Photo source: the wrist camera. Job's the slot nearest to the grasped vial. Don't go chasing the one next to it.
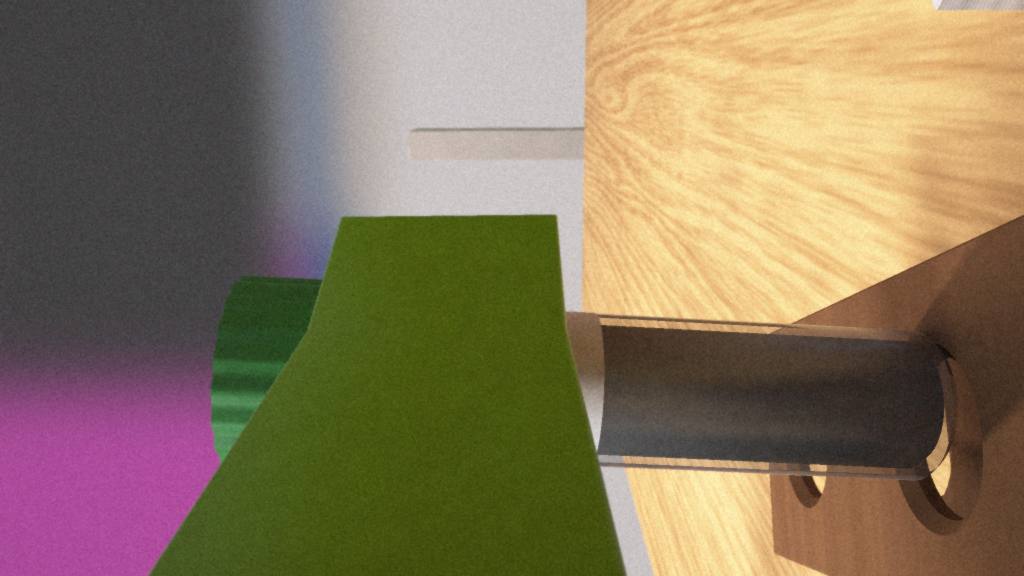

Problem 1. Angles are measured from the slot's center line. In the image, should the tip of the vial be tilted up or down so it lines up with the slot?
up

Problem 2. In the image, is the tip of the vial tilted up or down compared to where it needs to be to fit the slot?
down

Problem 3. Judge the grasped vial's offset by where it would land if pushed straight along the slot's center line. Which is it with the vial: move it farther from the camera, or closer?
Move it closer to the camera, 0.6 mm.

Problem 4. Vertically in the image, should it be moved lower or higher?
Lower

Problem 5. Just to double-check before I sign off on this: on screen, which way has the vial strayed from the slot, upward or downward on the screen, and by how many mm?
Upward, 3.6 mm

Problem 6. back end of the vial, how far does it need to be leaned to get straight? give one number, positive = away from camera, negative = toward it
+4°

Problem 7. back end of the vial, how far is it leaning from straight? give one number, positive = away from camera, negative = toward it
-4°

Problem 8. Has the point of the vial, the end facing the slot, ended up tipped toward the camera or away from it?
Away from it
